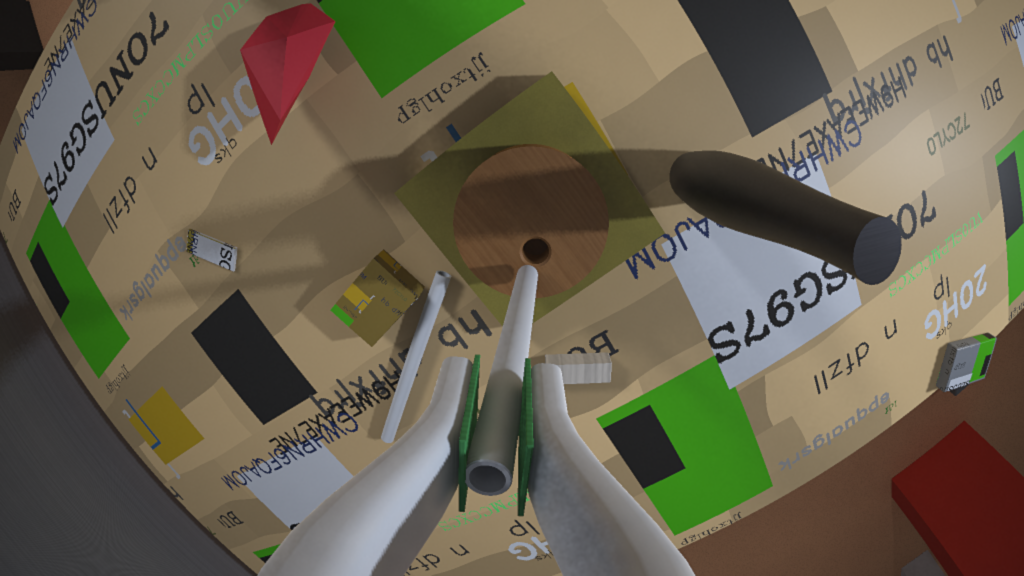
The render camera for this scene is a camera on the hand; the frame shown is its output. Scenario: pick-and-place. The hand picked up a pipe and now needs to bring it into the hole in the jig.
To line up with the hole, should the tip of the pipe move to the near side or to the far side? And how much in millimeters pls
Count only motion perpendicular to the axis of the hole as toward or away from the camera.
8.6 mm to the near side

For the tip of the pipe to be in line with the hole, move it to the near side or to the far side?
Near side

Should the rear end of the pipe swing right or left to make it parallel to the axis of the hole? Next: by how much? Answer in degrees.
3° right

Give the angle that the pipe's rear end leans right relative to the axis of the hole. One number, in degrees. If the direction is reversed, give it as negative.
-3

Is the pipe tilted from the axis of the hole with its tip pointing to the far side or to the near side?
Far side

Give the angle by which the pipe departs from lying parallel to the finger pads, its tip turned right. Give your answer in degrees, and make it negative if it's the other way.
+4

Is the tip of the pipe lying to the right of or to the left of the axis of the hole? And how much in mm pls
3.4 mm left

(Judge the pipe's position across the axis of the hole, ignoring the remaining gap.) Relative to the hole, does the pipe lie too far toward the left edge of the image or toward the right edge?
It lies too far toward the left edge.
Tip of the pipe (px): x=527, y=275
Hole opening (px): x=535, y=251
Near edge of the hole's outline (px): x=535, y=238
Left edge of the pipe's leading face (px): x=517, y=274
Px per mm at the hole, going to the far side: 2.3
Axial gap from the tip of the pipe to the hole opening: 5.4 mm
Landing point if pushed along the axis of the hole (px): x=527, y=271
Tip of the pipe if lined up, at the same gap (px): x=535, y=255
